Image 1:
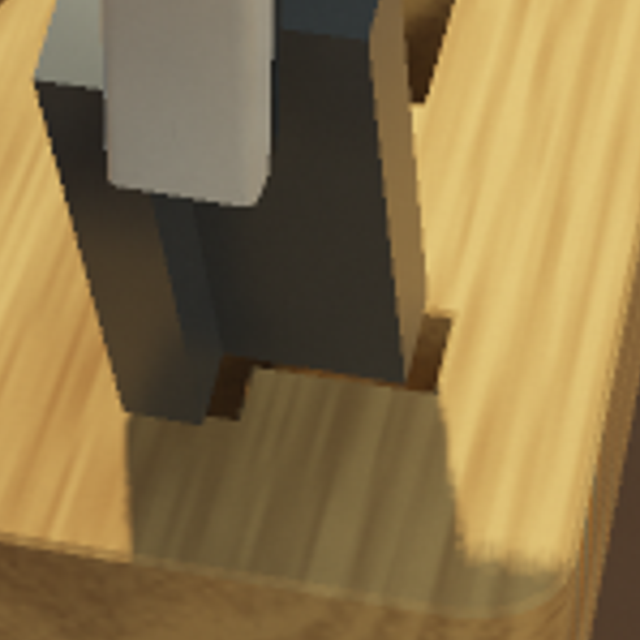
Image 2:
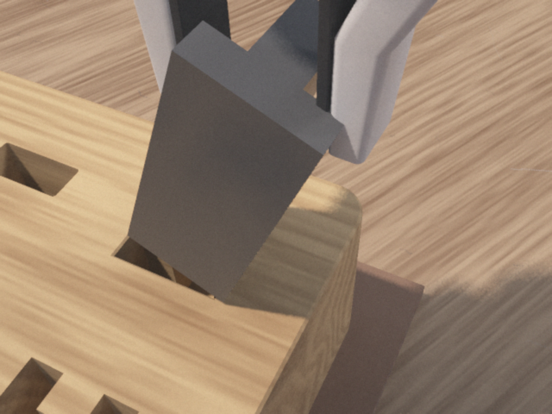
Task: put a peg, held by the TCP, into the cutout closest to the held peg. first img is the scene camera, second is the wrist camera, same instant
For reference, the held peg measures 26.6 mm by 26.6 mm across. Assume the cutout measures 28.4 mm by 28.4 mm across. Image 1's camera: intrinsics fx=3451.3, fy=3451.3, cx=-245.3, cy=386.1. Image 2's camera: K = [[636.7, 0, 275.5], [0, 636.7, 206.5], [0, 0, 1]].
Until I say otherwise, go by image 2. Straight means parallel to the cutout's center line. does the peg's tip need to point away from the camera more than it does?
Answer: no
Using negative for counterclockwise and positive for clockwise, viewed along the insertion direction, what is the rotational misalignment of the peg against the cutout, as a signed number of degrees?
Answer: +3°
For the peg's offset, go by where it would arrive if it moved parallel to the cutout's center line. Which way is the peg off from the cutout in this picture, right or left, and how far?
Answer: Right, 3.5 mm
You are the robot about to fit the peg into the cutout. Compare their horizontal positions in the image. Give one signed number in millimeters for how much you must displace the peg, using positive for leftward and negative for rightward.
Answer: +3.5 mm
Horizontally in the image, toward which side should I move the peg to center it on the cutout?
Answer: The left.
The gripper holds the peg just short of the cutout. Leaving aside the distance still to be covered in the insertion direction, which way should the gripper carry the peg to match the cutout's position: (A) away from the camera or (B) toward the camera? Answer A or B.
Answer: A
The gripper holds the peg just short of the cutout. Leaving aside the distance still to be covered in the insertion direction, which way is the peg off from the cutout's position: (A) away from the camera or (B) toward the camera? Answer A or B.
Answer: B
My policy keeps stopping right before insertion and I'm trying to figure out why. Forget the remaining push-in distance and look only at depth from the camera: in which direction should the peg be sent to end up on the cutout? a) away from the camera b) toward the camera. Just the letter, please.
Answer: a
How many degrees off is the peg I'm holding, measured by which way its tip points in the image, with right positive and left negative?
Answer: -16°
